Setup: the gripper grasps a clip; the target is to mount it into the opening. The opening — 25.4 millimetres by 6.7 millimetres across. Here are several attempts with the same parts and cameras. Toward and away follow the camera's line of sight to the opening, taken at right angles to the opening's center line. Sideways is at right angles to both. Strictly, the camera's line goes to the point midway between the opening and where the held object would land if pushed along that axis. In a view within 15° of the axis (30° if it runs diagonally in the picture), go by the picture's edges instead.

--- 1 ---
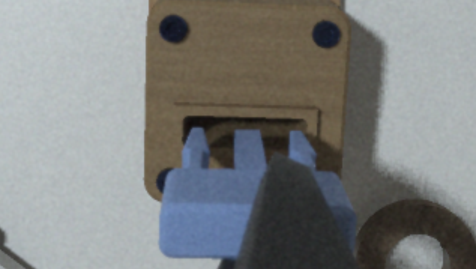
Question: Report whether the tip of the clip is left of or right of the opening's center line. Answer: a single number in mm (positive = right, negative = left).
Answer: 0.1

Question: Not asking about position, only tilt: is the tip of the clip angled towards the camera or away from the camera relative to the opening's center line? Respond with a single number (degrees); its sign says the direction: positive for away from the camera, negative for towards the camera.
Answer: 0
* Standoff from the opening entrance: 5.9 mm

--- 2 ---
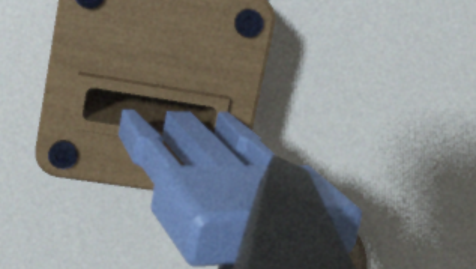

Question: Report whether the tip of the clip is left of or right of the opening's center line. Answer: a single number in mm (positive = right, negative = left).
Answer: 4.6

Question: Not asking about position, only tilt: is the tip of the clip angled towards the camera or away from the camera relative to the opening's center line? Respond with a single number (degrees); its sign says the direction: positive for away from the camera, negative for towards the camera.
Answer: -7
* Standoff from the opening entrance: 4.4 mm

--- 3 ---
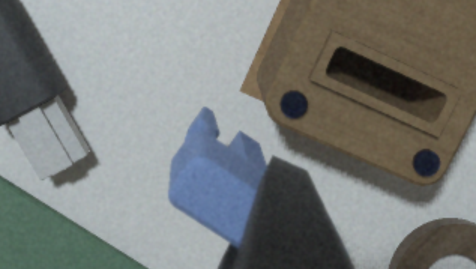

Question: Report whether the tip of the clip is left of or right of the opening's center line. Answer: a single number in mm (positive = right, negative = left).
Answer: -31.1
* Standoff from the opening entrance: 3.4 mm

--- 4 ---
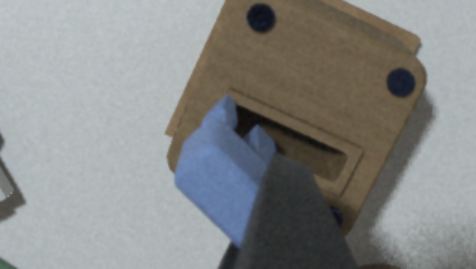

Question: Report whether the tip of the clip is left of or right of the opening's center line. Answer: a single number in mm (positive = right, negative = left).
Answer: -5.8

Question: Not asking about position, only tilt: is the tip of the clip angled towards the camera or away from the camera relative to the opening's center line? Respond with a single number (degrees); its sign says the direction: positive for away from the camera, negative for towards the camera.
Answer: 1
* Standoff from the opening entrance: 2.1 mm

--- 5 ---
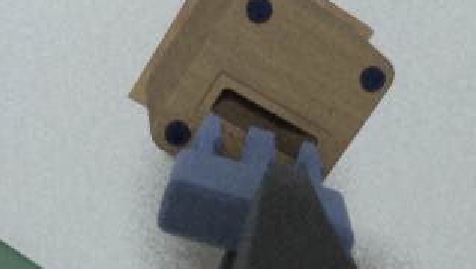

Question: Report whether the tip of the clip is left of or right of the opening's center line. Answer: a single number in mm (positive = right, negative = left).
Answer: -2.8

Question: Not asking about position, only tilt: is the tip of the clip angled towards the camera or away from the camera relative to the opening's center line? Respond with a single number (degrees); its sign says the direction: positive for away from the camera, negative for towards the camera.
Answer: 10
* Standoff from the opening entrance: 14.8 mm

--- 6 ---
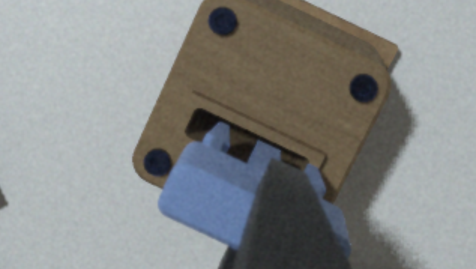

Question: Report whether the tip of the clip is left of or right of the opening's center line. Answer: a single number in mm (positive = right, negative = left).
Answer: 3.6

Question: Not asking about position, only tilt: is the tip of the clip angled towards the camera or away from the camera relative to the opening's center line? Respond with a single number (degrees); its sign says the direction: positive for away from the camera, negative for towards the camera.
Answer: 4
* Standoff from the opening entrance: 1.8 mm

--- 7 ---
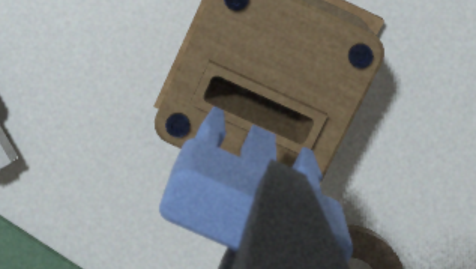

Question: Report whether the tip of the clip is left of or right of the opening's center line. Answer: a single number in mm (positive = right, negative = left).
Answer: 0.0

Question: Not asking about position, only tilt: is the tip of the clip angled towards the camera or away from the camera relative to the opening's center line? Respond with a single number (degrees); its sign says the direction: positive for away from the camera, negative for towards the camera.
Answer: 0
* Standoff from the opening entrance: 23.0 mm

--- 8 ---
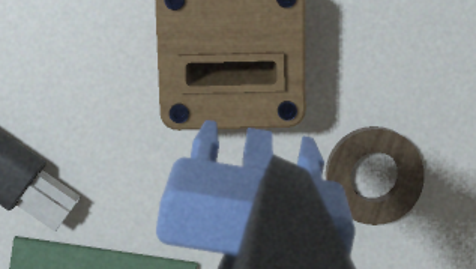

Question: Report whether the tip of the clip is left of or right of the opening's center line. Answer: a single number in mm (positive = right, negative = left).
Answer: 5.1

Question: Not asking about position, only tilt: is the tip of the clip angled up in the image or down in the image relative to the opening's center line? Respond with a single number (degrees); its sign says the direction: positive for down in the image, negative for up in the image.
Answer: 0

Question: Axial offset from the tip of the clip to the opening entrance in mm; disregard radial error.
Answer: Unclear when looking along the axis: about 54 to 77 mm. A side view would settle it.
